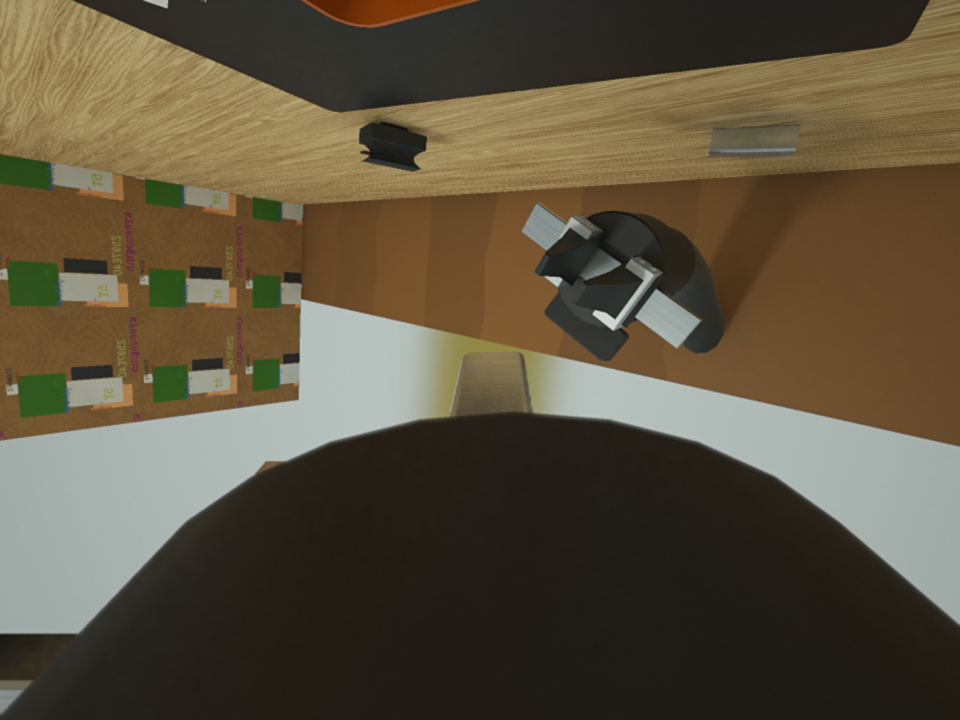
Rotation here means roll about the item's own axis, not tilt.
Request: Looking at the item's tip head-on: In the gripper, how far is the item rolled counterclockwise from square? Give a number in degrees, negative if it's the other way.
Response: -2

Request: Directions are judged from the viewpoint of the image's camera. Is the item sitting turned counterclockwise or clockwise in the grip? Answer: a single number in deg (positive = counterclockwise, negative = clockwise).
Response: 2

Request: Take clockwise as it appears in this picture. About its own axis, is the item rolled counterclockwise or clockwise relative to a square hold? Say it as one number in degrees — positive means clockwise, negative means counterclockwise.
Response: -2
